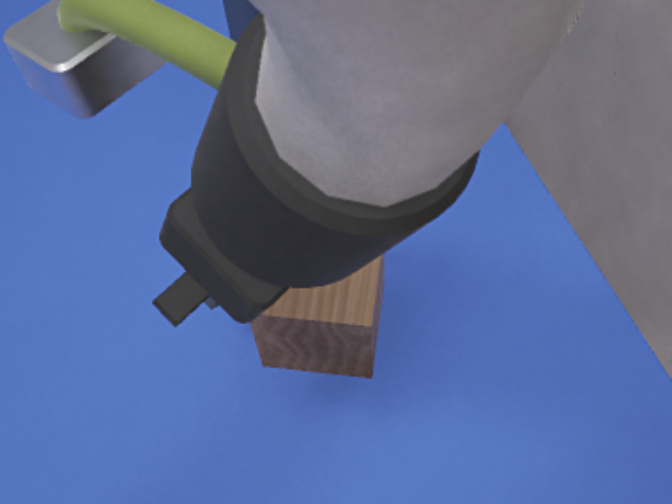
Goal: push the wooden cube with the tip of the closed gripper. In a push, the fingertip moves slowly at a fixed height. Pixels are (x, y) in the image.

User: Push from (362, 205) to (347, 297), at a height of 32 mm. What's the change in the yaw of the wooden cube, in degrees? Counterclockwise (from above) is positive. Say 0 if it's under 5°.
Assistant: -50

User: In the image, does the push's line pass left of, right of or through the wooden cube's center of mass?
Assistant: Right of it

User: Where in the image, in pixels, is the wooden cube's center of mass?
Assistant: (322, 296)

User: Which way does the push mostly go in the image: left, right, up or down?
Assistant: down
